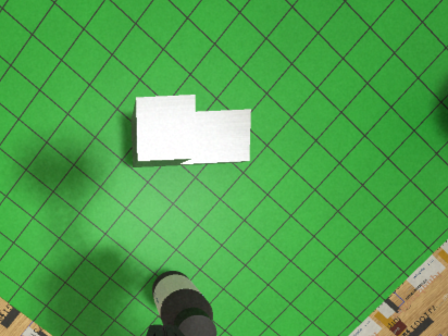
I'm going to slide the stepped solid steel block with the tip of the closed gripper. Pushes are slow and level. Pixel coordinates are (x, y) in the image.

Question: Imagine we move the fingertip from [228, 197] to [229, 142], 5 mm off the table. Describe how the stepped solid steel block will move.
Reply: It slides, and turns counterclockwise by about 20° (seen from above).

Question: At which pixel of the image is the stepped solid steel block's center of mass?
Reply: [175, 137]
